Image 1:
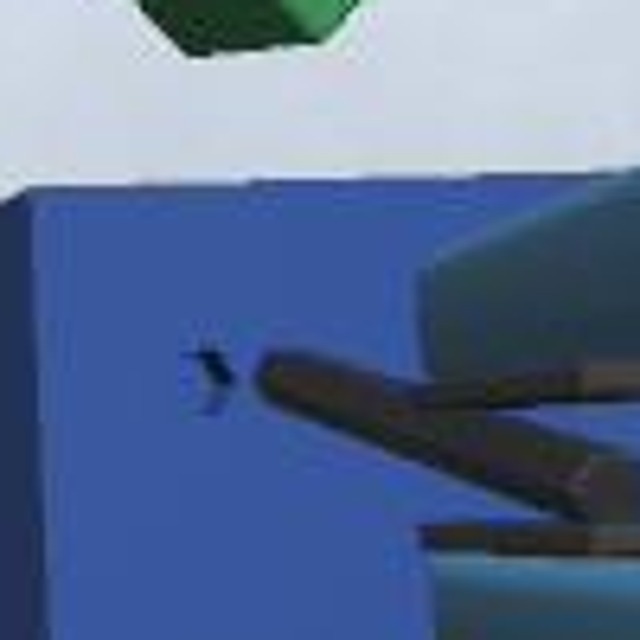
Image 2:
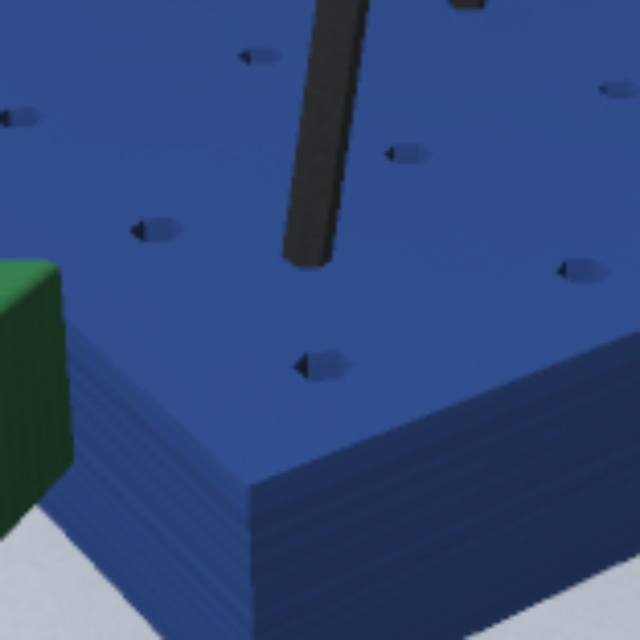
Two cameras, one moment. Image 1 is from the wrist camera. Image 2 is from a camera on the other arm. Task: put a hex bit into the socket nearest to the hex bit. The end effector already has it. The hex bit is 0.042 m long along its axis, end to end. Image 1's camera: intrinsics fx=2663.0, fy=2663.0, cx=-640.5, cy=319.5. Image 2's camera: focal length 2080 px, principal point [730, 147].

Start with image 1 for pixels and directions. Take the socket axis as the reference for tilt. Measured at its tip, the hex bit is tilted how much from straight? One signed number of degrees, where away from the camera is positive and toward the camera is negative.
+1.6°
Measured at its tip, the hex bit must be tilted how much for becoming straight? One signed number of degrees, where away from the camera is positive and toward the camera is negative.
-1.6°
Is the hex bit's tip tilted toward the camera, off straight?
No.
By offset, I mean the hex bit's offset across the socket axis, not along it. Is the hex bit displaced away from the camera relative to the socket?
Yes
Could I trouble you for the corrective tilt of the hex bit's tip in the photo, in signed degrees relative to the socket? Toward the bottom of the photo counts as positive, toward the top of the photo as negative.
+9.1°
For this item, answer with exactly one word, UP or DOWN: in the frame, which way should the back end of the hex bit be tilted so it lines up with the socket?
UP
